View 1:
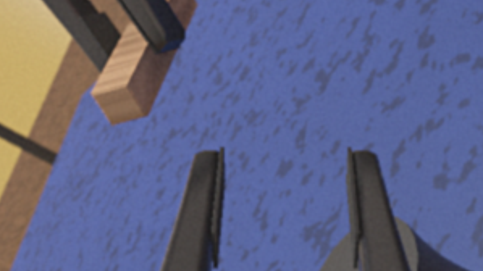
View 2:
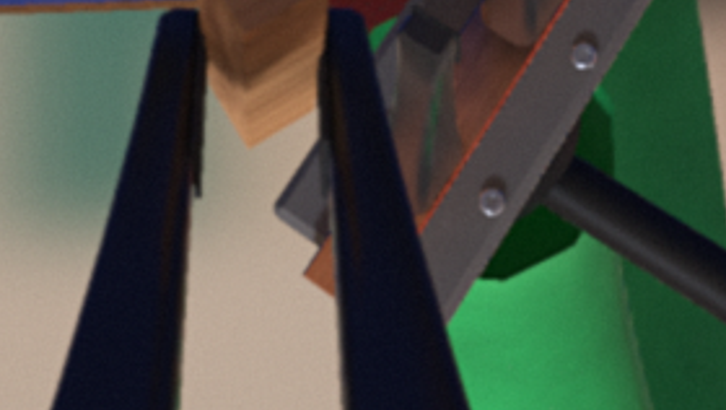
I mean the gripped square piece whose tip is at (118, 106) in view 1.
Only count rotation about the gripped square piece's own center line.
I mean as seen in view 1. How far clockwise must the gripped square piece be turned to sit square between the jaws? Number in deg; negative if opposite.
-31.4
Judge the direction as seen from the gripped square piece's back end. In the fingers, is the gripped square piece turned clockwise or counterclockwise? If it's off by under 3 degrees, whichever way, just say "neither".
counterclockwise
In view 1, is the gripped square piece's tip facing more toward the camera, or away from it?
toward
